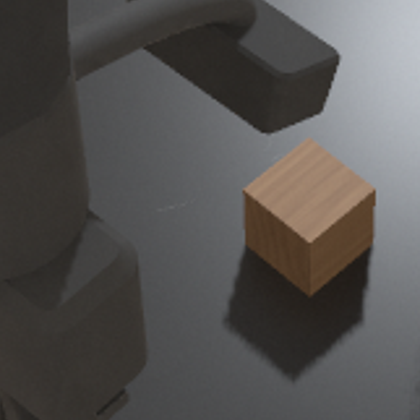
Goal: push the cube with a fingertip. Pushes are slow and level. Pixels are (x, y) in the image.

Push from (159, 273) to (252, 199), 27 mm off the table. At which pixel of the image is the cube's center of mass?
(309, 216)

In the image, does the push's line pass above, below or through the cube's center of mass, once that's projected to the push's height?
Above it

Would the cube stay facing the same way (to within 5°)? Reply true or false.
false
